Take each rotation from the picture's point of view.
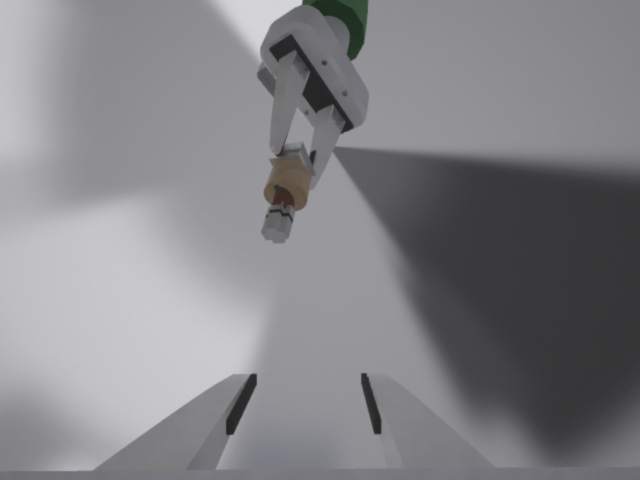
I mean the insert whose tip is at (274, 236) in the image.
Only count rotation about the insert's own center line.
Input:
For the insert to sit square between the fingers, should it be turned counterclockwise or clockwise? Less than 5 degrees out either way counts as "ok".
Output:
counterclockwise
